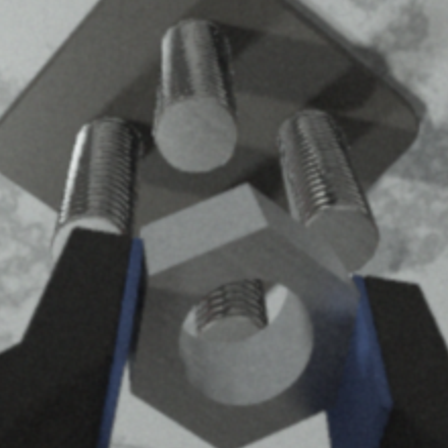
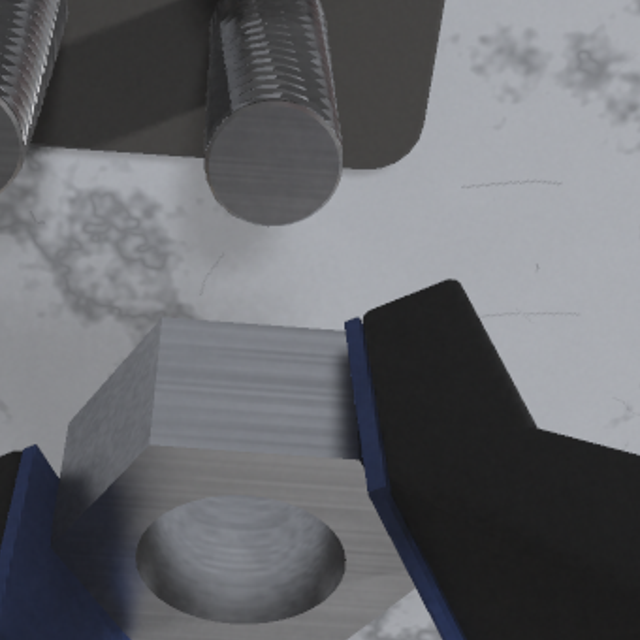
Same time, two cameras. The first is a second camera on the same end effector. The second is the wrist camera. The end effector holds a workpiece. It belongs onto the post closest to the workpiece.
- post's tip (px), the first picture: (196, 135)
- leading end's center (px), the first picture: (228, 287)
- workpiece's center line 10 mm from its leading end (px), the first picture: (241, 326)
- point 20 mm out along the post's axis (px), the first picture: (197, 190)
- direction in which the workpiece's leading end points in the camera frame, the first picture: [-0.16, -0.17, 0.97]
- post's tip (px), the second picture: (273, 167)
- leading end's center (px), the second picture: (245, 433)
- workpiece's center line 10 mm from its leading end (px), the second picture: (241, 526)
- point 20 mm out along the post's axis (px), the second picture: (277, 256)
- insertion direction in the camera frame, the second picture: [0.01, -0.57, 0.82]
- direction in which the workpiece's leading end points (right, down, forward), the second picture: [0.03, -0.71, 0.71]
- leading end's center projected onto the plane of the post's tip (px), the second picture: (244, 185)
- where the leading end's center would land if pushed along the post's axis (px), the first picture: (218, 135)
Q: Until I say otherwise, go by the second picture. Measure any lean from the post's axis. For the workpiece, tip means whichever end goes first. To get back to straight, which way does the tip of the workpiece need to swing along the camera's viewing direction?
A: Away from the camera
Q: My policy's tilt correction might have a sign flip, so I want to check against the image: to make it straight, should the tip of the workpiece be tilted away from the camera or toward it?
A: The tip should be tilted away from the camera.
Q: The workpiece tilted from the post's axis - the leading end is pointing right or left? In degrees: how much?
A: right, 1.7°
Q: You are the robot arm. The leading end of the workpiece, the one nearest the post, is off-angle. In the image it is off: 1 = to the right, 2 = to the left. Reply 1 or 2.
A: 1
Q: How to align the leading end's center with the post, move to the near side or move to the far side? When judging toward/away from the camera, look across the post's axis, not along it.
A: near side
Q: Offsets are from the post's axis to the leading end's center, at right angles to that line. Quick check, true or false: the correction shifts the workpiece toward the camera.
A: True
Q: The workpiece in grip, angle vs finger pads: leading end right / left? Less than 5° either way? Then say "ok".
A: right
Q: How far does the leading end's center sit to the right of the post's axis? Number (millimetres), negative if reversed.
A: -3.3
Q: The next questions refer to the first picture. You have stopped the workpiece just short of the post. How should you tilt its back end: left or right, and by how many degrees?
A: Left, 7.3°
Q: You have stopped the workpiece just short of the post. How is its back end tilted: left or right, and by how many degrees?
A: Right, 7.3°
